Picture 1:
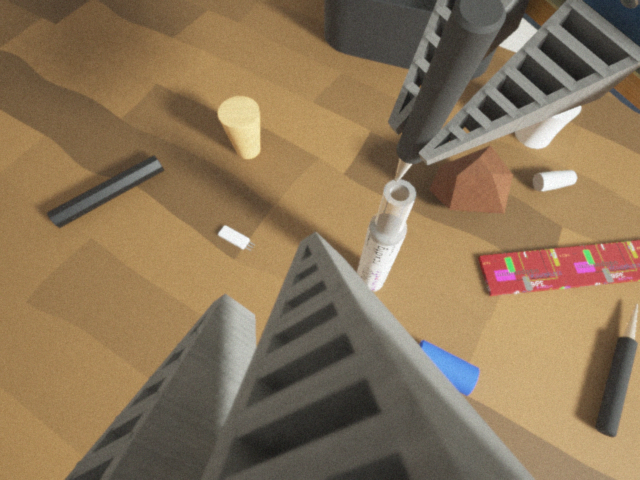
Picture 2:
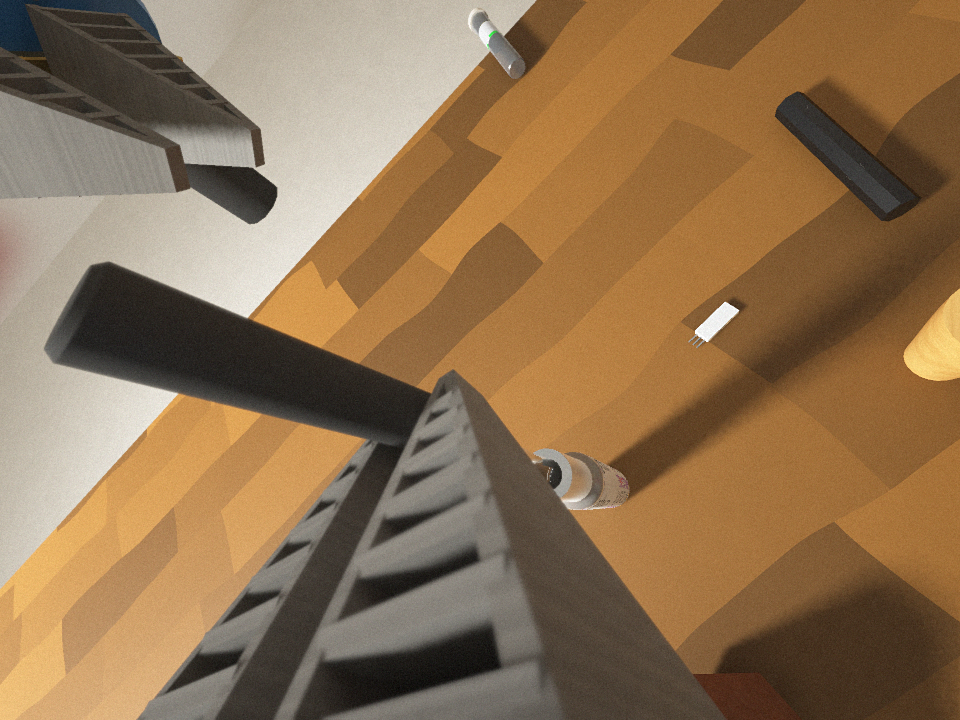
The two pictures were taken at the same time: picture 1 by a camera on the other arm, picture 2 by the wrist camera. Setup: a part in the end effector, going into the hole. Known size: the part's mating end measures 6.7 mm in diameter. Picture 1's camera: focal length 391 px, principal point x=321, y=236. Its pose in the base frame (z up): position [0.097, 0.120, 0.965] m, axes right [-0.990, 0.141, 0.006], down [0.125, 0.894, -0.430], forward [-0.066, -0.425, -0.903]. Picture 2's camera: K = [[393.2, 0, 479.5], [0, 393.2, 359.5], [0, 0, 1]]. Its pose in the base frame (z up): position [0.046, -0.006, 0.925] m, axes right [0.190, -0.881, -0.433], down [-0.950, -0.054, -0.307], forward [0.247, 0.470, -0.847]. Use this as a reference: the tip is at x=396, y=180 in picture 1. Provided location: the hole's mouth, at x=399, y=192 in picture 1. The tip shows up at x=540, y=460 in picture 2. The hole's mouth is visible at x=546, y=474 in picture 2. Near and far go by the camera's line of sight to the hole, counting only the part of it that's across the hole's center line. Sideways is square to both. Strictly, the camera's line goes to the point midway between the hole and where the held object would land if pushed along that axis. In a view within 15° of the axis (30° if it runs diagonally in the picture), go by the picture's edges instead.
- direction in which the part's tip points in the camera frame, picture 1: [0.00, 0.24, 0.97]
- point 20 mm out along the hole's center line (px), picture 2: x=523, y=469
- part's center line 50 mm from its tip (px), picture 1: x=425, y=122
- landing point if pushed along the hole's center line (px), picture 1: x=392, y=192
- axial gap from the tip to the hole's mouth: 10 mm
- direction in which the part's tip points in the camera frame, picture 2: [0.59, 0.34, 0.73]
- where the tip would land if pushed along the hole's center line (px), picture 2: x=550, y=463
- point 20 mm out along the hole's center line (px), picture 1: x=408, y=167

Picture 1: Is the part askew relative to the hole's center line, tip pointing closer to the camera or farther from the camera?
farther

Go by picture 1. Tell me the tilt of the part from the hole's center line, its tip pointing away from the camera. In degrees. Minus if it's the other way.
11

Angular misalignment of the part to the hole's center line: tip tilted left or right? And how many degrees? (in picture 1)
left, 4°
